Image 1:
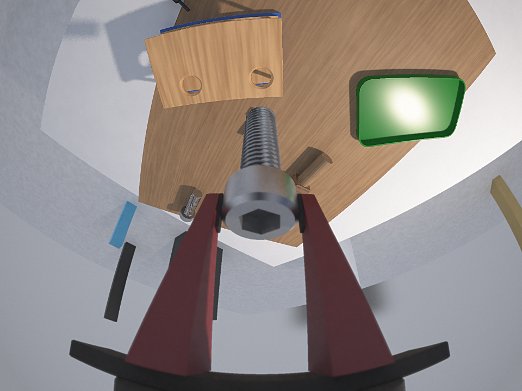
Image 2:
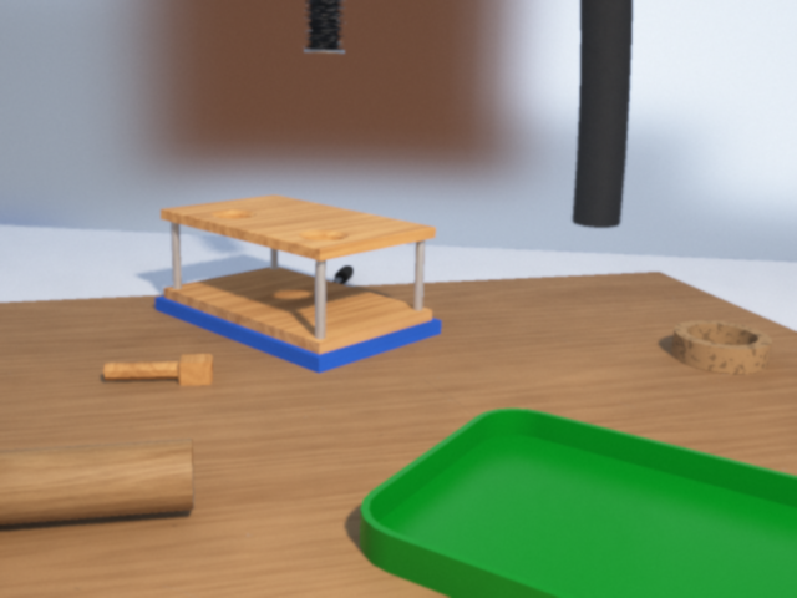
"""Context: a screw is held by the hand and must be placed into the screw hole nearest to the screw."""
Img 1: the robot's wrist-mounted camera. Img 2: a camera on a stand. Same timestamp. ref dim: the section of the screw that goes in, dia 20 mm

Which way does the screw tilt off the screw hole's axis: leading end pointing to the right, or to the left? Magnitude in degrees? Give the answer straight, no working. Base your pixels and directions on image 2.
0°
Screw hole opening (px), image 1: [261, 78]
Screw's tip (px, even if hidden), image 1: [260, 119]
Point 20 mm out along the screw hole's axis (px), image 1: [261, 84]
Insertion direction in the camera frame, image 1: [0.00, -0.75, 0.66]
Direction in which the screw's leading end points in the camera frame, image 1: [0.00, -0.75, 0.66]
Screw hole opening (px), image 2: [323, 235]
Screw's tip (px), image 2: [324, 52]
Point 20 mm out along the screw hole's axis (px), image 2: [323, 195]
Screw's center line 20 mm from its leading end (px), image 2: [324, 7]
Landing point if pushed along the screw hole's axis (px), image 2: [323, 235]
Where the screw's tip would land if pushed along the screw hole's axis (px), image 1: [260, 78]
